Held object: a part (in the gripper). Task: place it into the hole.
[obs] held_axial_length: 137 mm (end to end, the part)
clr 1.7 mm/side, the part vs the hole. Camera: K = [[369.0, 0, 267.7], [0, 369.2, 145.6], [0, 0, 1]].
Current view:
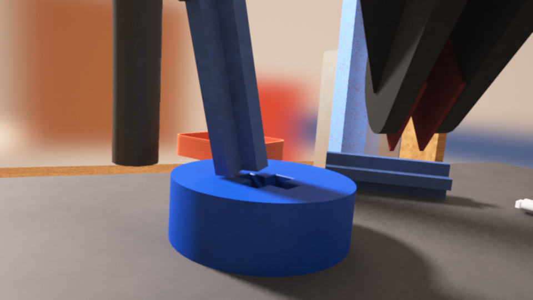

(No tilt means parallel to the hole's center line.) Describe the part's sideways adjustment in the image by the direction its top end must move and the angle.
Right, 11.8°

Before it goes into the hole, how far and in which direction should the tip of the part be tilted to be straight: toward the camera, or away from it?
6.2° toward the camera

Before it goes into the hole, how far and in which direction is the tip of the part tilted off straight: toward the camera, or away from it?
6.2° away from the camera

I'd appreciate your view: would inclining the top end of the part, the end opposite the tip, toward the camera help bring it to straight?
No

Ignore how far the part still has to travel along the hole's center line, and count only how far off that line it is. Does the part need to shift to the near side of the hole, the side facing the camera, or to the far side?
near

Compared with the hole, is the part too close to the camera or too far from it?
Too far

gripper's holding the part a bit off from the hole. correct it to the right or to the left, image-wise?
to the right

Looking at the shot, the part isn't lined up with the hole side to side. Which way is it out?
Left
